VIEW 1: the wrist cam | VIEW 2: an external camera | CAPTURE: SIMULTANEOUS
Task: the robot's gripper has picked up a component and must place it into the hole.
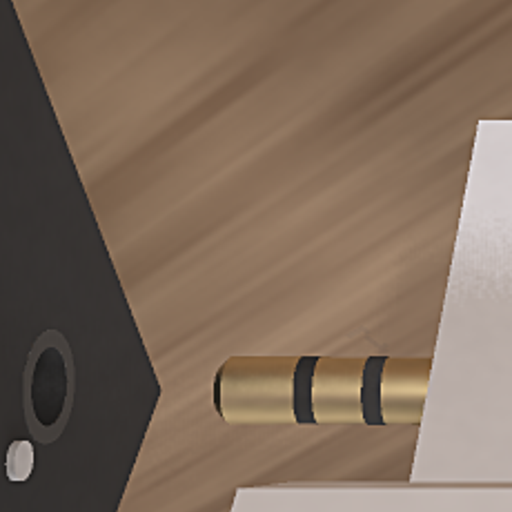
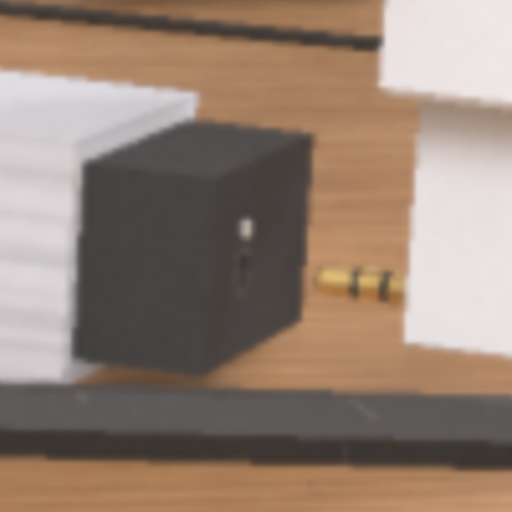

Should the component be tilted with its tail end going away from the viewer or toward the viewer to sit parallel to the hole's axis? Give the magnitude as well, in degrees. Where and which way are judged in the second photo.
0°
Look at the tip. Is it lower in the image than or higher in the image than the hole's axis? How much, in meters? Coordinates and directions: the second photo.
0.0002 m higher
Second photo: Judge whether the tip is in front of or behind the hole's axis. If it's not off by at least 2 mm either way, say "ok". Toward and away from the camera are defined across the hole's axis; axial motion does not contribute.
ok
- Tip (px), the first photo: (221, 389)
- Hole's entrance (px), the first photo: (48, 386)
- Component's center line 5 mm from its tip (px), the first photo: (317, 390)
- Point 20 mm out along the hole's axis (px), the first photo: (431, 387)
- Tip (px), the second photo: (318, 278)
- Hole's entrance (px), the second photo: (242, 271)
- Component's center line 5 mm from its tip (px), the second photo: (360, 283)
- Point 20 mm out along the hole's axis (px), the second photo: (411, 292)
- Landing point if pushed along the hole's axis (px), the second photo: (242, 269)
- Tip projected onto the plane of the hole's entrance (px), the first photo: (47, 389)
